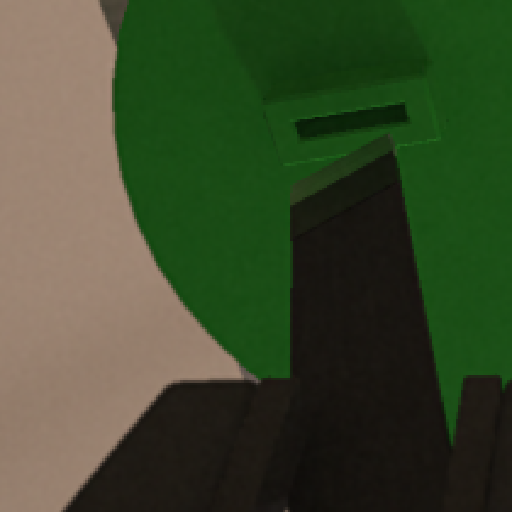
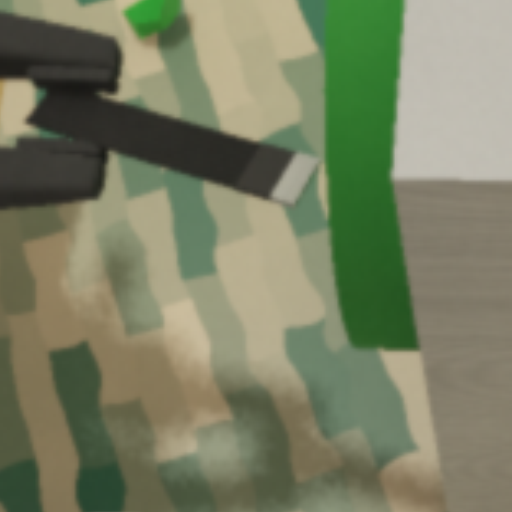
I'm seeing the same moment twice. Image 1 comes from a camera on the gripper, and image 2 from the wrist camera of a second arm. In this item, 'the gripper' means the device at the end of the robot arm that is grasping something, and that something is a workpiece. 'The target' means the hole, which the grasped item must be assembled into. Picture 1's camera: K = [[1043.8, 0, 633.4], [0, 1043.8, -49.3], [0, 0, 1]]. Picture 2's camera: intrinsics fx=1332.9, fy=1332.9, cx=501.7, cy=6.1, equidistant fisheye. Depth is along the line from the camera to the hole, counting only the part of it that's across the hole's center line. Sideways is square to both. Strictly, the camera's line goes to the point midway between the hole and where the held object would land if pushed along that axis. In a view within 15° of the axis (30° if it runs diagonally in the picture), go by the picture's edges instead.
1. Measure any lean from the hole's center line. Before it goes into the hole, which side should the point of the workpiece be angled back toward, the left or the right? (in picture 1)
It should be angled back toward the right.

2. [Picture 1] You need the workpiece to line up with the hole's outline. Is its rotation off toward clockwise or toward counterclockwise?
It's off toward counterclockwise.

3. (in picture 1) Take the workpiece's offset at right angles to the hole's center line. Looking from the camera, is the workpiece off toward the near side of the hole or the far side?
Far side

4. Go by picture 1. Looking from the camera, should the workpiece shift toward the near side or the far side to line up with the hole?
Near side

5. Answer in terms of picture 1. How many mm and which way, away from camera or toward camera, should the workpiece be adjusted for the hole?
1.6 mm toward the camera.

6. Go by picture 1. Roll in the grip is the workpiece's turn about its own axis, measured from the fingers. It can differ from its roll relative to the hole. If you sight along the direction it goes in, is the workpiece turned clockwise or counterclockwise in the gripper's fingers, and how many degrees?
Counterclockwise, 25 degrees

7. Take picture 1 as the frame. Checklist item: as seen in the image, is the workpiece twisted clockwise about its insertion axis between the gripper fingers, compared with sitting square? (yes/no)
No

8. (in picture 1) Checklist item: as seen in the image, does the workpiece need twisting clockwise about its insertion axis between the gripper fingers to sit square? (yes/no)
Yes

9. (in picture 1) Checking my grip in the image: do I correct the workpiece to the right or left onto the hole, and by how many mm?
Left, 1.0 mm

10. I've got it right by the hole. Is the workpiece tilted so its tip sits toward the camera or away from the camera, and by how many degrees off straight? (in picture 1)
Tip away from the camera, 11°

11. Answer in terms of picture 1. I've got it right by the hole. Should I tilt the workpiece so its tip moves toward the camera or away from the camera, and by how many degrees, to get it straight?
Tip toward the camera, 11°

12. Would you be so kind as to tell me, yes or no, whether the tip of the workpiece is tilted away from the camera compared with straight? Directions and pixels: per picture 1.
Yes
